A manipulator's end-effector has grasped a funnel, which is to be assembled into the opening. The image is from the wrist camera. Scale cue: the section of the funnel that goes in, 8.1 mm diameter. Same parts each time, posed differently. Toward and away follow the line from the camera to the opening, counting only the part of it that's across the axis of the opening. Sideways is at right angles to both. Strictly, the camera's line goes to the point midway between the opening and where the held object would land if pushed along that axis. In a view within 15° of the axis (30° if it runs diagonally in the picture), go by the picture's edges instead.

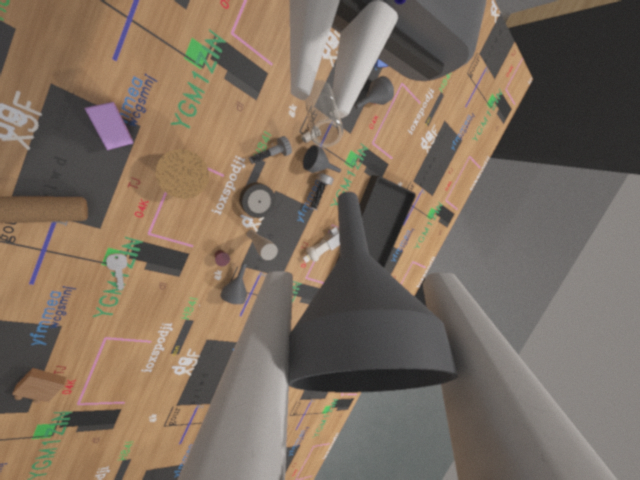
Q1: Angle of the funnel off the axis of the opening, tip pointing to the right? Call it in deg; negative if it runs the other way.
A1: 5

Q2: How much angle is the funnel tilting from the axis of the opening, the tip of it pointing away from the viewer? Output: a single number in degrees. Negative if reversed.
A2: 0

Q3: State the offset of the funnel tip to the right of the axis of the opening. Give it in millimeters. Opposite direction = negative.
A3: 2

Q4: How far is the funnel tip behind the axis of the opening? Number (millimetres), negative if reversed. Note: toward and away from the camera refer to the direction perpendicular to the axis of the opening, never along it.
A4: 1

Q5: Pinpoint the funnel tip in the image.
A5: (347, 198)

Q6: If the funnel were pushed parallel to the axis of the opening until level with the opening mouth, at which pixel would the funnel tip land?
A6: (331, 134)

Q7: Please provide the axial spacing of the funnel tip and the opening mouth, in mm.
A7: 34 mm

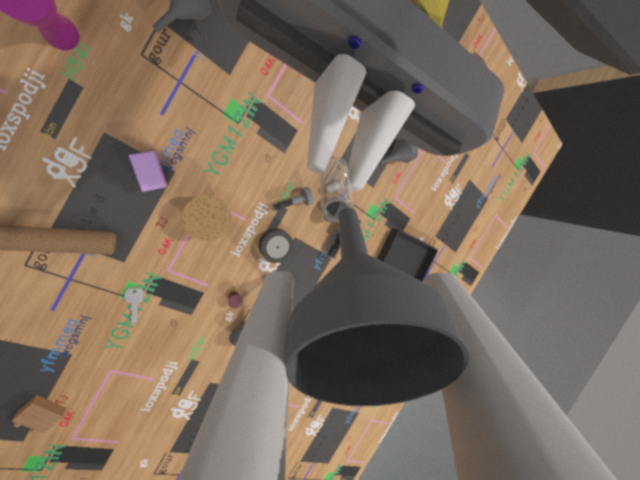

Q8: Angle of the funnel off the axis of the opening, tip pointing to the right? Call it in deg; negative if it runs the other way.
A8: -1

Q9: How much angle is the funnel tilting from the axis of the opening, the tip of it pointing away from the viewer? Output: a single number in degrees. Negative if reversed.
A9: 6

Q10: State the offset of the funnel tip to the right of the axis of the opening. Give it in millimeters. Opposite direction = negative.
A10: 4

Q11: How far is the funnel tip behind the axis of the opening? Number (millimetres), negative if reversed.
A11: -9

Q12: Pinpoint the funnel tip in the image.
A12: (347, 215)

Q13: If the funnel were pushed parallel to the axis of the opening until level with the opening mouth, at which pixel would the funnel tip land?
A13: (344, 192)

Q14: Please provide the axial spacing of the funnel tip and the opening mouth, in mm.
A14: 13 mm

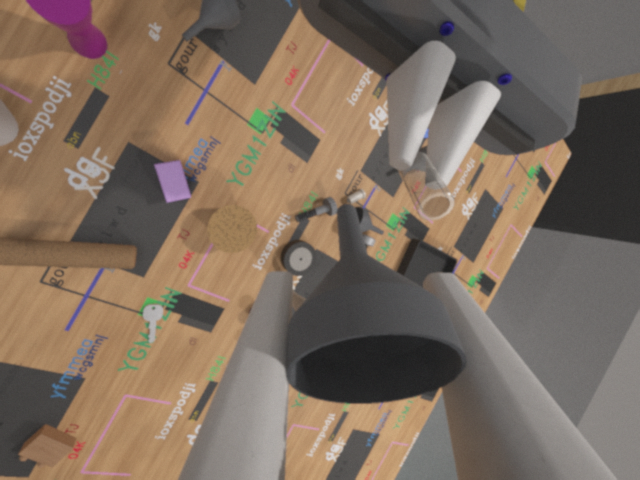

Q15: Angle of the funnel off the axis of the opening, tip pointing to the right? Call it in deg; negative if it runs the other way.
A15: 0

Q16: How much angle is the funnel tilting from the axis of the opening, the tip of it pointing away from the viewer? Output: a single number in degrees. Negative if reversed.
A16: 0

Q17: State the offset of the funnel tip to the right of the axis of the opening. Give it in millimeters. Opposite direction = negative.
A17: -28

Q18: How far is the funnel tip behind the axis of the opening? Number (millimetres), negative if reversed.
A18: -16

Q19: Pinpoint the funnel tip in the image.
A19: (346, 211)

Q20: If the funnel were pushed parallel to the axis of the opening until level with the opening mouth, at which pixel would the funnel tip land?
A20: (344, 202)

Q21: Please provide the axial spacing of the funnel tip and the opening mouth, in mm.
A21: 5 mm

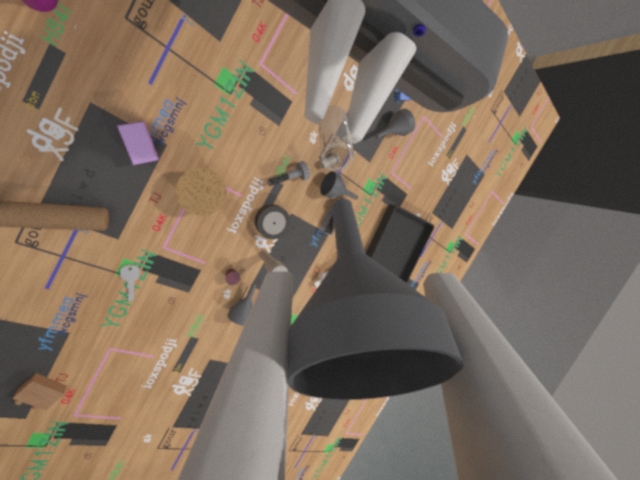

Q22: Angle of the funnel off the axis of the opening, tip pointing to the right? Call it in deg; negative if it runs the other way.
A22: -2

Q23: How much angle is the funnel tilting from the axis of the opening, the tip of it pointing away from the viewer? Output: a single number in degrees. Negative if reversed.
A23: 0

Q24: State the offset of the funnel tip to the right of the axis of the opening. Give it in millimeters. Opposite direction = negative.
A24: 0

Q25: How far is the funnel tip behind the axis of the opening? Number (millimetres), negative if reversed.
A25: 2

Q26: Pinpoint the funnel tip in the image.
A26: (342, 206)

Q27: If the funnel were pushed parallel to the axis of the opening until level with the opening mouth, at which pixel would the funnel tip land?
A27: (336, 162)

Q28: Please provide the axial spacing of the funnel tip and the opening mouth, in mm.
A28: 25 mm

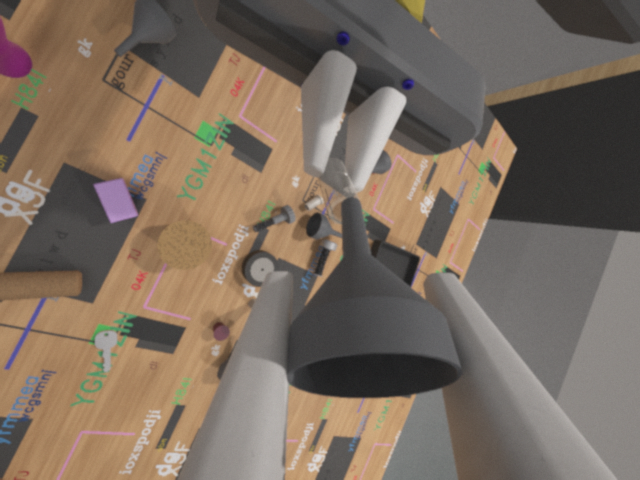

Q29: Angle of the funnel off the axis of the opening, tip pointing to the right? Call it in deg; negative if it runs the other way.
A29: 10

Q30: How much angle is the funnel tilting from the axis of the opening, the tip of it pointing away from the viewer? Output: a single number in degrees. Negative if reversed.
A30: -5

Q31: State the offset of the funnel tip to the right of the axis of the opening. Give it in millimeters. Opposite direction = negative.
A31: 3

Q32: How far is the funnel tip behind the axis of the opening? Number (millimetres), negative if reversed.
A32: -7

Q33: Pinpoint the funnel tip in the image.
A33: (350, 204)

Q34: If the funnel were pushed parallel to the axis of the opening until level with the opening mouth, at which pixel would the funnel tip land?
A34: (346, 194)

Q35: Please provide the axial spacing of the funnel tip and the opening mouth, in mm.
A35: 6 mm
